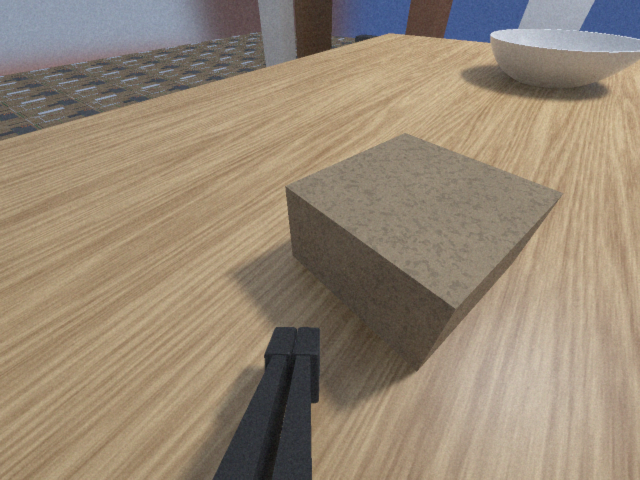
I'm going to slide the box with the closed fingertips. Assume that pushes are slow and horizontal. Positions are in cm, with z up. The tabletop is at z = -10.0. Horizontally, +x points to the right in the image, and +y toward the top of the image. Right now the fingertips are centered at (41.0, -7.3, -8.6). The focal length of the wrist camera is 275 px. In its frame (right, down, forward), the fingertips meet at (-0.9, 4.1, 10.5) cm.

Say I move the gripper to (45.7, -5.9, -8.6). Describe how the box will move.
It slides, and turns counterclockwise by about 15° (seen from above).

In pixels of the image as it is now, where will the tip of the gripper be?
(411, 313)

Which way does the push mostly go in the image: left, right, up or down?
right

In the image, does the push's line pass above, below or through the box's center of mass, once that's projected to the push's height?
Below it

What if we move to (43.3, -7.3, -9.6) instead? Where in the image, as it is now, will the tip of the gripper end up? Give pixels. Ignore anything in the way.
(357, 358)

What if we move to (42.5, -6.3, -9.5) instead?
(335, 333)

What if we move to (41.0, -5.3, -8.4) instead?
(299, 299)

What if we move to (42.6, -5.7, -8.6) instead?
(337, 311)

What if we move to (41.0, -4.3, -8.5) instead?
(301, 282)
